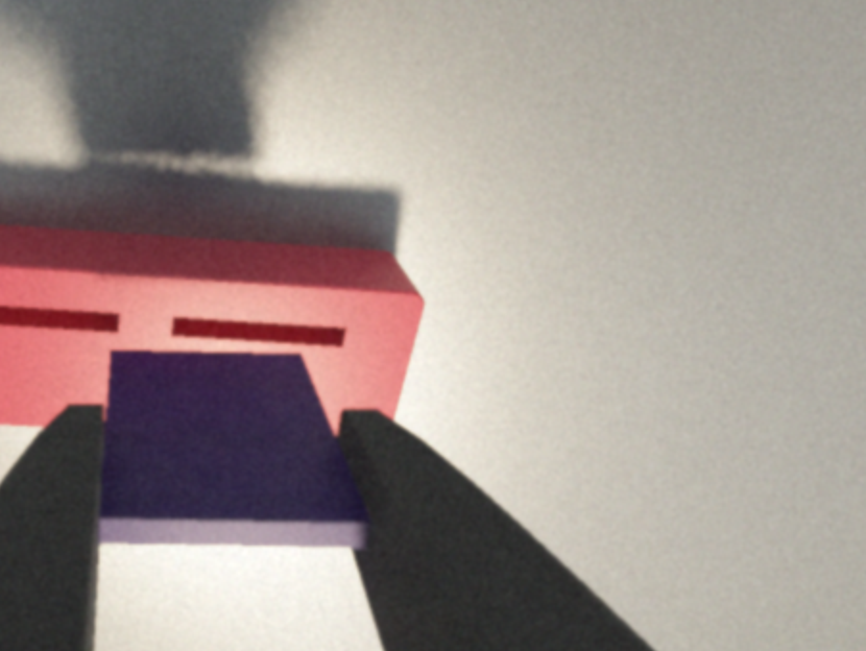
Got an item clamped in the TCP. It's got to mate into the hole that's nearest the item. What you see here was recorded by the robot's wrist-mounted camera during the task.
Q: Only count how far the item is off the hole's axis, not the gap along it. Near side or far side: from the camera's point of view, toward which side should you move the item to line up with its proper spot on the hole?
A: Far side
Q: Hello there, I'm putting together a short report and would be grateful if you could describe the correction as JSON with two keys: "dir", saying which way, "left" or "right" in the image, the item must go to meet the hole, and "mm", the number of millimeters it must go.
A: {"dir": "right", "mm": 14.1}
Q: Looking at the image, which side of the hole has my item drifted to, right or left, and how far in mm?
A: Left, 14.1 mm
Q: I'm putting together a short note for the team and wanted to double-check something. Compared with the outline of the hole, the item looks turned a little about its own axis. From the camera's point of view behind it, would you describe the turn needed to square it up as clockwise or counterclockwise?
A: Clockwise
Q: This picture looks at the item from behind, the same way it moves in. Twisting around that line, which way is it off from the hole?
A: Counterclockwise.
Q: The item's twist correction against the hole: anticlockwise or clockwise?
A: The twist correction is clockwise.
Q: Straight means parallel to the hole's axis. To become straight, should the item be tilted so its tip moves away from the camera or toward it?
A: It should be tilted so its tip moves toward the camera.
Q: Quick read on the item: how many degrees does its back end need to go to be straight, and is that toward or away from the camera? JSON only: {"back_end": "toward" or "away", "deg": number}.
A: {"back_end": "away", "deg": 3}
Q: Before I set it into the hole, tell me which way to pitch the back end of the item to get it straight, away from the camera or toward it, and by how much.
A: Away from the camera by 3°
